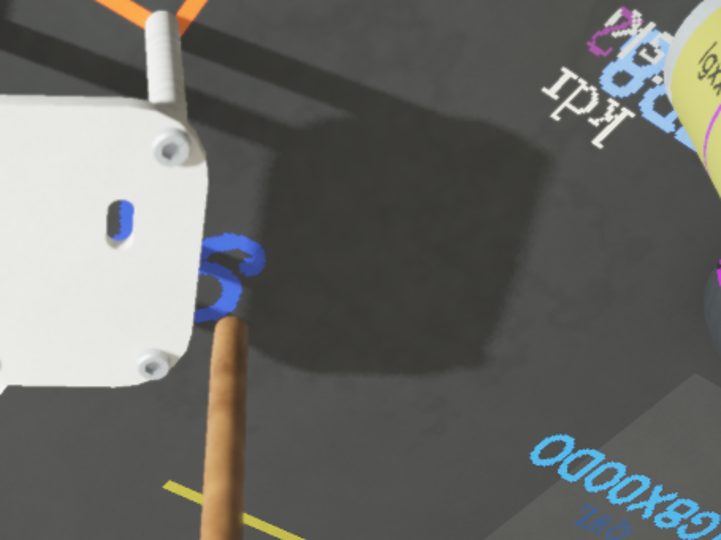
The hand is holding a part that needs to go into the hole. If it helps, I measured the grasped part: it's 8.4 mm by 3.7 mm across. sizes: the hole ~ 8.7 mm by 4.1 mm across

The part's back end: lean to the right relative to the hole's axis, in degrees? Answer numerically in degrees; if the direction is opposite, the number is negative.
-5.3
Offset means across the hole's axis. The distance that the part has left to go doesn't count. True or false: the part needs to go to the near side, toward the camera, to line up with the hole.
False
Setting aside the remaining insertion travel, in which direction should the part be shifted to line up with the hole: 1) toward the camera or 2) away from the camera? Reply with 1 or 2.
2
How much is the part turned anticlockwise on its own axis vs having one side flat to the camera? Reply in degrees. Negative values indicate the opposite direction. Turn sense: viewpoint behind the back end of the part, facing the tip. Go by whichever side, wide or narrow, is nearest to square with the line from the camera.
-4.3
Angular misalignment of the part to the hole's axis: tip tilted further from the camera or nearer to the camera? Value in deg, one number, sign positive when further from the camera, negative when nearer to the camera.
5.9
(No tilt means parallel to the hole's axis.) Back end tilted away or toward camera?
toward
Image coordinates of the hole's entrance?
[120, 225]
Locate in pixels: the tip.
[229, 347]
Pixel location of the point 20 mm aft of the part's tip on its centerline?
[224, 458]
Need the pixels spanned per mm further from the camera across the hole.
5.8
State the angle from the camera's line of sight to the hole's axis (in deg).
35.7
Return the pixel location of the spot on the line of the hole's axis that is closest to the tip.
[126, 427]
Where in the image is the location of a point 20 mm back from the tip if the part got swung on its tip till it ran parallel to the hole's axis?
[243, 471]
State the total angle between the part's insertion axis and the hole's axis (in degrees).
7.9
